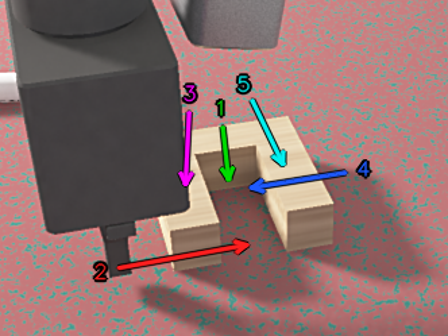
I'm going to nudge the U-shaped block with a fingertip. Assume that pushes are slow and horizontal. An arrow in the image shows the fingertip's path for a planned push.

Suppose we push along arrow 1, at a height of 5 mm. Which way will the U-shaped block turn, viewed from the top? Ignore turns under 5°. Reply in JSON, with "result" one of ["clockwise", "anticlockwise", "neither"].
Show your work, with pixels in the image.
The push goes from (222, 127) to (228, 179).
In the image, it goes mostly down.
The center of mass is at (232, 183). Projected to the push's height, it's at (232, 194).
The push's line passes through the center of mass.
Pushing down, through the center of mass, slides it with almost no turn.
Answer: {"result": "neither"}
